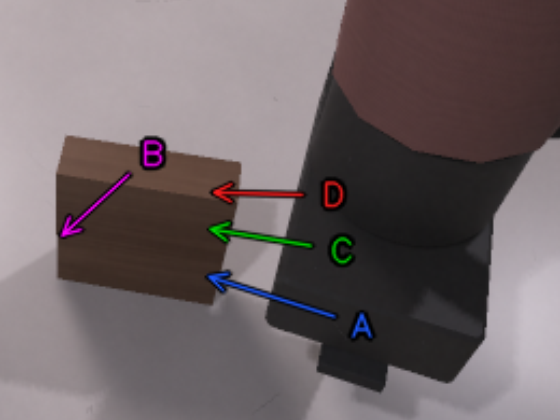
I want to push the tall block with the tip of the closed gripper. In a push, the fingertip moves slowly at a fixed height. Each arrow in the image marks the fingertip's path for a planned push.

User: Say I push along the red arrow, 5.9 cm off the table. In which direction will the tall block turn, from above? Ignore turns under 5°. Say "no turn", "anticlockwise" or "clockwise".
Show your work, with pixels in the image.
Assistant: The push goes from (302, 194) to (214, 192).
In the image, it goes mostly left.
The center of mass is at (142, 224). Projected to the push's height, it's at (146, 190).
The push's line passes through the center of mass.
Pushing left, through the center of mass, slides it with almost no turn.
Answer: no turn
